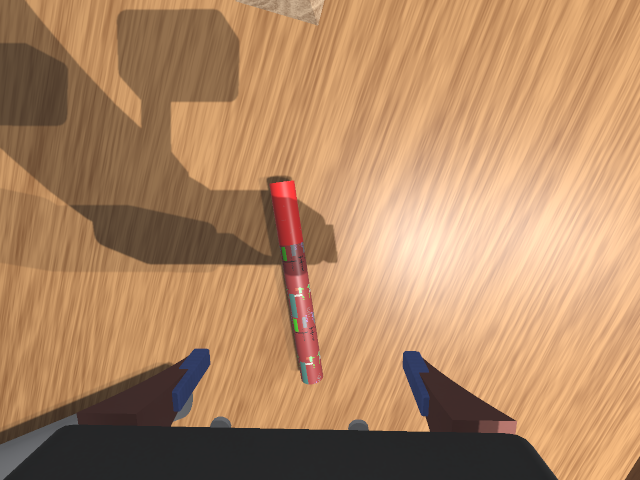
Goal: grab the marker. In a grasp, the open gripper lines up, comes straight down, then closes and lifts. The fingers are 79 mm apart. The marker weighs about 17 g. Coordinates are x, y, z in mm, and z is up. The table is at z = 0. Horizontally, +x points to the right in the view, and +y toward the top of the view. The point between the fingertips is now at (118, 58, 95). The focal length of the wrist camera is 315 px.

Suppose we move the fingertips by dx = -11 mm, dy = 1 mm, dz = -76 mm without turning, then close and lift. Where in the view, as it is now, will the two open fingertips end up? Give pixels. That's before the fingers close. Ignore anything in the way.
(237, 290) and (359, 291)

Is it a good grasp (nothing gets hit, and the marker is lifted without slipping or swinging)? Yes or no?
No
